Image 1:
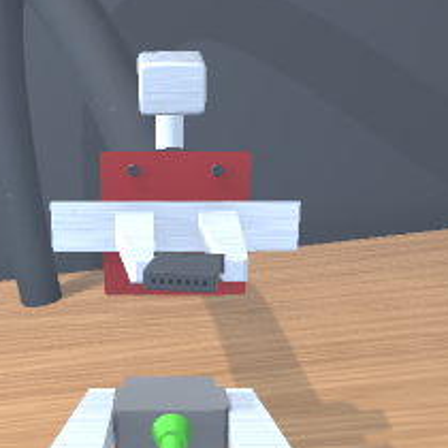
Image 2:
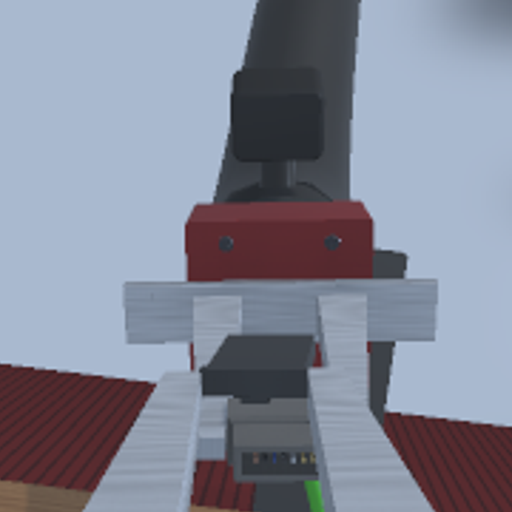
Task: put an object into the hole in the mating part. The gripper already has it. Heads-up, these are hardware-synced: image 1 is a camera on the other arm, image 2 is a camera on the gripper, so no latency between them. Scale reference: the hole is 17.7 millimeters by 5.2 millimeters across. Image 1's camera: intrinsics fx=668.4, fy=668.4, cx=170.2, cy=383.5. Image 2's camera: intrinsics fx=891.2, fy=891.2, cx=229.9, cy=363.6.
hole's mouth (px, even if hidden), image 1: [168, 393]
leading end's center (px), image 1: [179, 282]
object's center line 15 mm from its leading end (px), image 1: [185, 269]
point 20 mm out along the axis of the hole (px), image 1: [166, 368]
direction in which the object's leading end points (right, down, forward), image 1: [-0.12, 0.36, -0.93]
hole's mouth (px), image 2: [284, 463]
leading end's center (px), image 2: [271, 344]
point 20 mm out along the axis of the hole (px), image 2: [288, 510]
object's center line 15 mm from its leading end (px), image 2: [261, 367]
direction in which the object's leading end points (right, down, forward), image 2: [0.17, -0.29, 0.94]
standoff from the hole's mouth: 1.9 mm
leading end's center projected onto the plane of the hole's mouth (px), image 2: [271, 341]
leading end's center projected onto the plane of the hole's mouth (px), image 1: [179, 283]
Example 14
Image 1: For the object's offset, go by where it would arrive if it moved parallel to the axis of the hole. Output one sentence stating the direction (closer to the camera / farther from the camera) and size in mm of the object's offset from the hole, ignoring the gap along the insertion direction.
The object is 26.1 mm closer to the camera.
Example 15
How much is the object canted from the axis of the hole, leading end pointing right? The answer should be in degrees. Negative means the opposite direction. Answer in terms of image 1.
-9
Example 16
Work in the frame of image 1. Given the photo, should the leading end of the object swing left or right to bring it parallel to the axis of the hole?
right
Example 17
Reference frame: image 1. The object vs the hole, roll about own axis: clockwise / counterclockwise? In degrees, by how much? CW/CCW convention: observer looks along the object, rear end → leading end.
1 degree counterclockwise
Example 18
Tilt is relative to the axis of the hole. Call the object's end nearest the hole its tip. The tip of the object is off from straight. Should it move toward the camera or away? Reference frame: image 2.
toward
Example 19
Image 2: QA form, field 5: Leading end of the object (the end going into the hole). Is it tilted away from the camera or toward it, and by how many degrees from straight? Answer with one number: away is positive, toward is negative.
3°
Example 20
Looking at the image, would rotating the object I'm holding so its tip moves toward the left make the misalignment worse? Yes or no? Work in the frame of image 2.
No
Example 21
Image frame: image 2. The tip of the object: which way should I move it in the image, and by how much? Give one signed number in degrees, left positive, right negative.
8°
